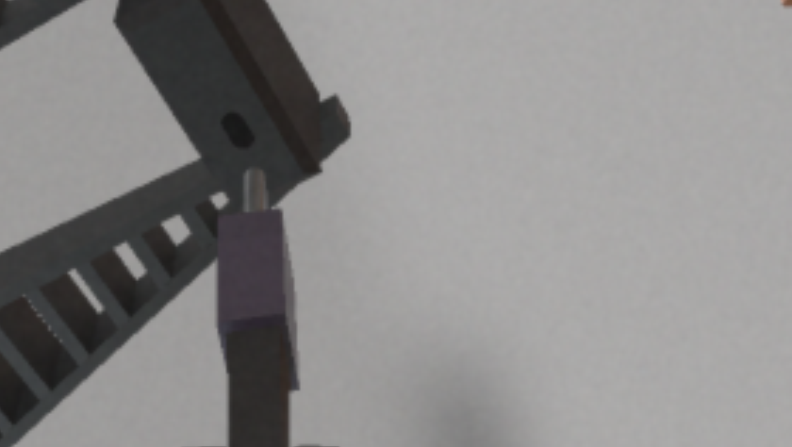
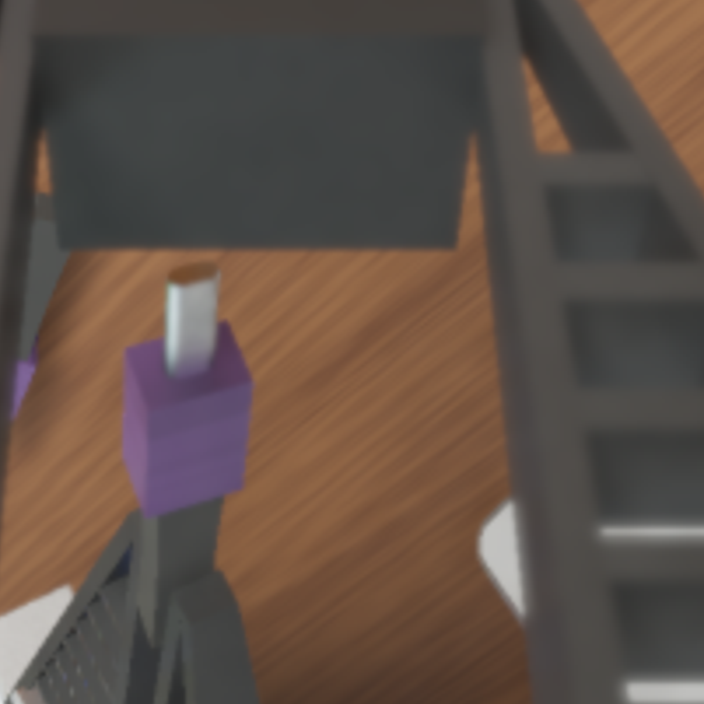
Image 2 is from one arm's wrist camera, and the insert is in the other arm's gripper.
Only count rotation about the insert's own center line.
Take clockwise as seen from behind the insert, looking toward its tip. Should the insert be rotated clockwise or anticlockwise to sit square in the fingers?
clockwise

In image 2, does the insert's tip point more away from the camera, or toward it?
toward

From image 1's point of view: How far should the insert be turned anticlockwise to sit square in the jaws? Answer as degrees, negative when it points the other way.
-8
